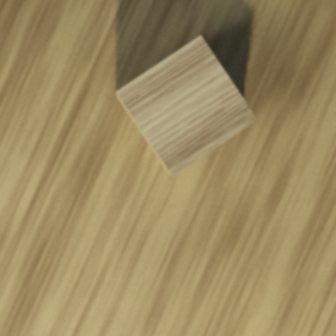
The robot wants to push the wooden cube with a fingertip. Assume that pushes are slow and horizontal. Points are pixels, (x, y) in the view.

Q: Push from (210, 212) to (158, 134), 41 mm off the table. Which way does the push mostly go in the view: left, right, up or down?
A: up

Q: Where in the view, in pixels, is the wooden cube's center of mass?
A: (182, 106)

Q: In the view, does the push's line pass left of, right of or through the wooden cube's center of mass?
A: Left of it

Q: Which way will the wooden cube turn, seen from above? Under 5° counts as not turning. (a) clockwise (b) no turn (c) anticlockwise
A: a
